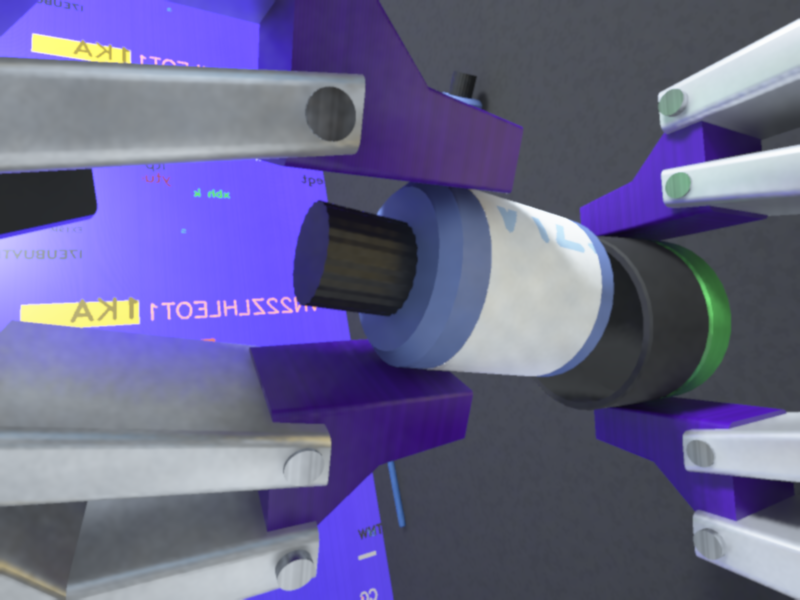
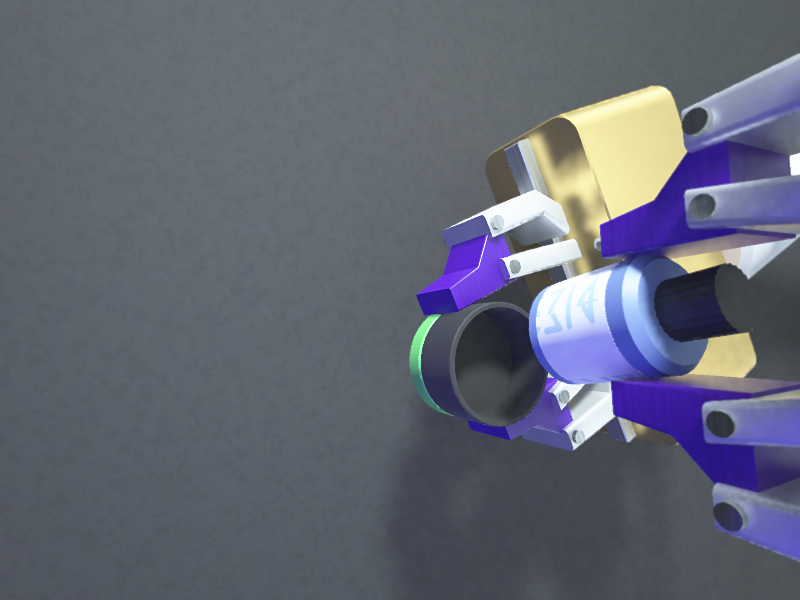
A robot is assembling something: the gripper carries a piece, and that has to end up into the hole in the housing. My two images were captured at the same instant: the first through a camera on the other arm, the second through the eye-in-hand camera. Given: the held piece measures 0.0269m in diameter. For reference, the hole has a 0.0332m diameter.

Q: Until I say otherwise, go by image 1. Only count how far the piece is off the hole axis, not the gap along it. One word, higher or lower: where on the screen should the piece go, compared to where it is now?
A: lower
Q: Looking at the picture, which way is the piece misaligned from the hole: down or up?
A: Up
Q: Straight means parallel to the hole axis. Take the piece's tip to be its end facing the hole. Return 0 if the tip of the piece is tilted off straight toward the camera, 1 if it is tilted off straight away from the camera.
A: 1
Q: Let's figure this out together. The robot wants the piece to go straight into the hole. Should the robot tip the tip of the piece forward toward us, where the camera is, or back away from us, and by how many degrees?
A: Forward toward us, 4 degrees.
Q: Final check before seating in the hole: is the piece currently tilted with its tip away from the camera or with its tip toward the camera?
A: It is tilted with its tip 4° away from the camera.
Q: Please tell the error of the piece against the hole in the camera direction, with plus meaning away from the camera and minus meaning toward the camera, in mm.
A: -10.5 mm
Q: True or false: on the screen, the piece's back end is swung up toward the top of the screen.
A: True
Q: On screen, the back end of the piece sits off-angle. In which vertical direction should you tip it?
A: Down
